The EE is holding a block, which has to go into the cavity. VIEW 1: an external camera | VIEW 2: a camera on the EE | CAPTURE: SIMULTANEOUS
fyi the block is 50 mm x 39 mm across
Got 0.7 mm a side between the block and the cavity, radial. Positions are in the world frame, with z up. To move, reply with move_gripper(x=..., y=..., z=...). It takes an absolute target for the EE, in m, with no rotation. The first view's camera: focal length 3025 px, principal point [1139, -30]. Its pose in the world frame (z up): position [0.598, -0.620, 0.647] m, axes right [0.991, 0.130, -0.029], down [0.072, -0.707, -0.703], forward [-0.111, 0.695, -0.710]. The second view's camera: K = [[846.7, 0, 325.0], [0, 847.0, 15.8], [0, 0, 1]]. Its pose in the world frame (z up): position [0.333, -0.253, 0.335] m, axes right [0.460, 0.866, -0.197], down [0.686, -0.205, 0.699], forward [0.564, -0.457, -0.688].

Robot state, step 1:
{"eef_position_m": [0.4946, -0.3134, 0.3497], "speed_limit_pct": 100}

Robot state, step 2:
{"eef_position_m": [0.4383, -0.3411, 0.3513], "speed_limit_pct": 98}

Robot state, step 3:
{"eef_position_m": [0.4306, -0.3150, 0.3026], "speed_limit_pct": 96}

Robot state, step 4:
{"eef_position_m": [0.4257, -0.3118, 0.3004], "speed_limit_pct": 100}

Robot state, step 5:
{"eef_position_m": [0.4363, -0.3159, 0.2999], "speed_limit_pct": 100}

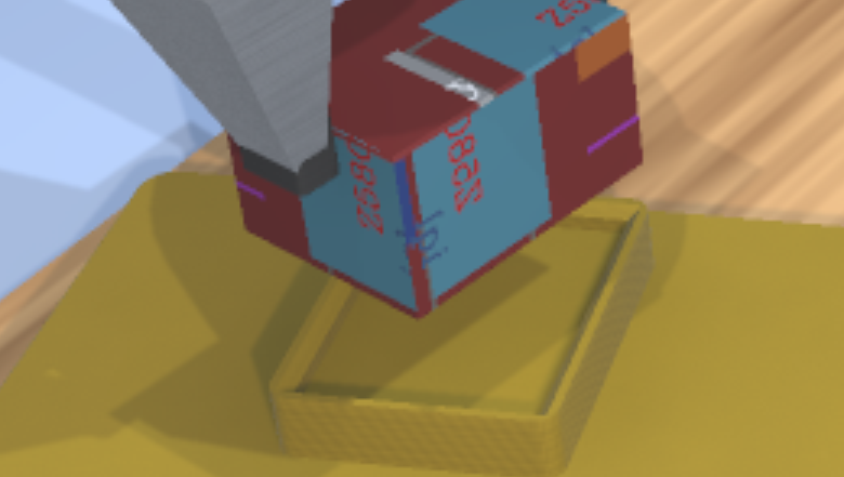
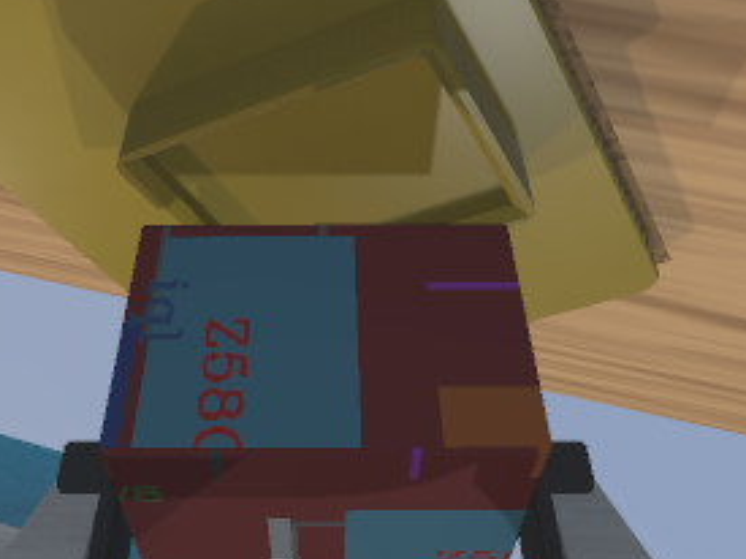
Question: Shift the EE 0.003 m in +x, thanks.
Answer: move_gripper(x=0.4393, y=-0.3159, z=0.2999)
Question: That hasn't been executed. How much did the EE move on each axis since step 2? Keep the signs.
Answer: [-0.0020, 0.0252, -0.0514]
